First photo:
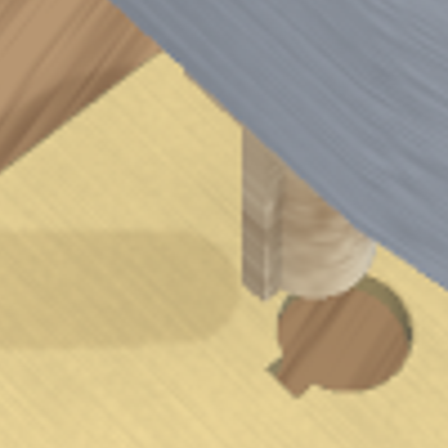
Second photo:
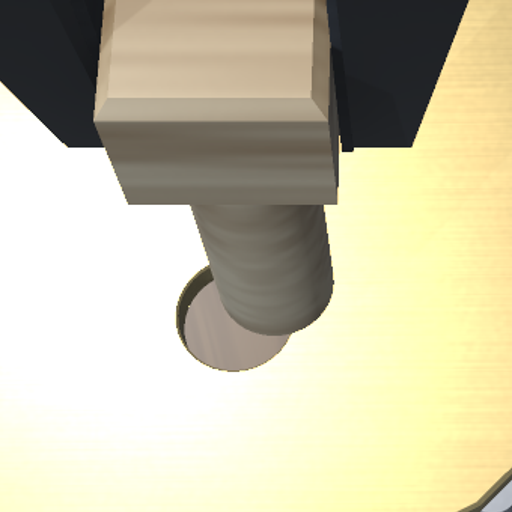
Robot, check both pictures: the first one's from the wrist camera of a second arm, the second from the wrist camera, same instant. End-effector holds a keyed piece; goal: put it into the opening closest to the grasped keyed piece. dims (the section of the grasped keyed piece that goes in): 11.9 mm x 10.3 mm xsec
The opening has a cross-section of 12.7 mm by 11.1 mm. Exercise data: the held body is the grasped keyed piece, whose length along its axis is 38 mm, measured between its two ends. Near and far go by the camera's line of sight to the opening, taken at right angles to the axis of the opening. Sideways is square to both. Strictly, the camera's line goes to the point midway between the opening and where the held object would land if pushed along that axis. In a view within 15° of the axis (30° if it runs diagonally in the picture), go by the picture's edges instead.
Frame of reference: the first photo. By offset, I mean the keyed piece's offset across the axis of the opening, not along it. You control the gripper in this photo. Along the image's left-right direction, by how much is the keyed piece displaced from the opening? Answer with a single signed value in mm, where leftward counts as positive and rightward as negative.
+4.0 mm

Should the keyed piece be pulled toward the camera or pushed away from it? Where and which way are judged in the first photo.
pulled

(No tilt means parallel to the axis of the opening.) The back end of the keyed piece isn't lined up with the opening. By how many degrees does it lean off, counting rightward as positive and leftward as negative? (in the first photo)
-4.0°

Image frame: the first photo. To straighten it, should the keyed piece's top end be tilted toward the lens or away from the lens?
Away from the lens, 2.8 degrees.

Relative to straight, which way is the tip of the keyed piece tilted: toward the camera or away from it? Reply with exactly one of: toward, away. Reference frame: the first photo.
away

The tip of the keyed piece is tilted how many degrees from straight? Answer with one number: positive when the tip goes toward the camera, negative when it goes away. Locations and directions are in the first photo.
-2.8°
